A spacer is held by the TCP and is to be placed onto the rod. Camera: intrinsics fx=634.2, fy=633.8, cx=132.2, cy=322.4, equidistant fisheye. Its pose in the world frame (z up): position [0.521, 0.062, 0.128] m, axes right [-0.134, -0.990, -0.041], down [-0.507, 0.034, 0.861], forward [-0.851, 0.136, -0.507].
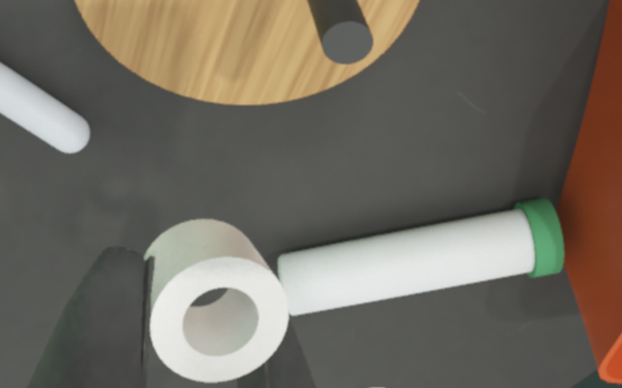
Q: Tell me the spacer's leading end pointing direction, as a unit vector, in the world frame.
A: [-0.49, 0.20, -0.85]
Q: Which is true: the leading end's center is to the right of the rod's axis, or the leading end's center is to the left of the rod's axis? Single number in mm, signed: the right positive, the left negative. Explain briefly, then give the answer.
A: Leading end at (199, 276), rod at (347, 43)
Gap along the axis ≈ 31.3 mm
Pushed straight on, it lands at (194, 106)
Its miss has a component of 163.3 px to the left
Scale that way ≈ 6.88 px/mm
Offset = 163.3 / 6.88 = 23.7 mm
Final answer: -23.7
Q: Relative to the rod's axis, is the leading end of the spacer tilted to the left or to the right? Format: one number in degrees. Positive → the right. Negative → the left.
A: -16
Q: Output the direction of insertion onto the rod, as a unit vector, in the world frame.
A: [0.00, 0.00, -1.00]
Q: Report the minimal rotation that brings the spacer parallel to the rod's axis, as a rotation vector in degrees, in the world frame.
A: [-12, -29, 0]
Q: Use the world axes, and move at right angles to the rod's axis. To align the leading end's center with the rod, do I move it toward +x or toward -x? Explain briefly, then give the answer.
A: Move to the right ≈ 23.7 mm, along [0.16, -0.99, 0.00]
Move further from the camera ≈ -7.4 mm, along [-0.99, -0.16, 0.00]
x: 23.7 × 0.16 + -7.4 × -0.99 = 11.1 mm
Final answer: +x
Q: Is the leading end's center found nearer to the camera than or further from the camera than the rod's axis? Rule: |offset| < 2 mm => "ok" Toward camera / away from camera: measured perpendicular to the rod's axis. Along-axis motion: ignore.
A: further
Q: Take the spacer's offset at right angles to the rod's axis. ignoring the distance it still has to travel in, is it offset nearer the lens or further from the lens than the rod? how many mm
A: further from the lens, 7.4 mm
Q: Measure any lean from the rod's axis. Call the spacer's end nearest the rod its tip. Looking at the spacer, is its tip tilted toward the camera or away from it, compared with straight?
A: away
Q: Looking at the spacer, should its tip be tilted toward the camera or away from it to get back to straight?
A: toward
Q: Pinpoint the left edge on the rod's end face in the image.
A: (321, 46)
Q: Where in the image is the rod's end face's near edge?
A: (346, 21)
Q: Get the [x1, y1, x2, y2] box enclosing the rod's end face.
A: [321, 21, 373, 64]
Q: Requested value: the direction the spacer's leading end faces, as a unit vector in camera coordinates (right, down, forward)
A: [-0.10, -0.48, 0.87]
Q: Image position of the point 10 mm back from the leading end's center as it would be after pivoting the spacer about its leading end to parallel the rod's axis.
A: (200, 350)
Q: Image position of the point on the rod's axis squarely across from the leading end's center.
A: (400, 211)
